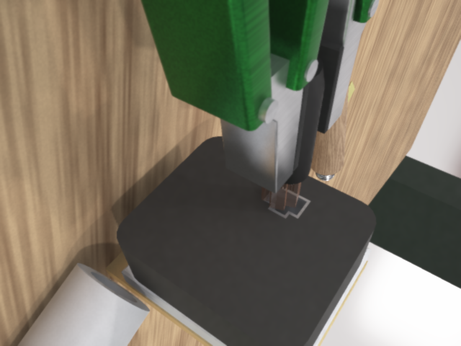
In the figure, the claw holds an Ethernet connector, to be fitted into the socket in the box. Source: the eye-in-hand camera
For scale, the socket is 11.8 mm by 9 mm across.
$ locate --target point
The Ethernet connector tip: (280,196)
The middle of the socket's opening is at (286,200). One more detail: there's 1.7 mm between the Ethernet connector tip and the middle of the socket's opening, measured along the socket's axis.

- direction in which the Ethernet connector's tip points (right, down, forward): [0.03, 0.66, 0.75]
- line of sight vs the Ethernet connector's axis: 39°
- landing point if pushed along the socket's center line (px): (280,199)
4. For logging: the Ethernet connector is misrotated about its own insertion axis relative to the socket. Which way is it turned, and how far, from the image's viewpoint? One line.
counterclockwise 17 degrees
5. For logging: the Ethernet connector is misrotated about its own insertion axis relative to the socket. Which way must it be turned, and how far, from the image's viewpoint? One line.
clockwise 17 degrees
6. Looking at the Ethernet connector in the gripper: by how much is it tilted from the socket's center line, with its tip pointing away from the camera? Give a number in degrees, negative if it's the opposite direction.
-2
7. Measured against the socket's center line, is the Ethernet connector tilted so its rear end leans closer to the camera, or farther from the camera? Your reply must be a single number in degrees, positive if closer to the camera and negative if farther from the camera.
-2
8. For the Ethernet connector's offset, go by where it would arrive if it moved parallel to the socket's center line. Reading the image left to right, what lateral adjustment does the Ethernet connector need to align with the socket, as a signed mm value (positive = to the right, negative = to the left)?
+2.3 mm
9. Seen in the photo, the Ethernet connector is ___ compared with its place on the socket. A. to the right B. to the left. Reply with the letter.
B
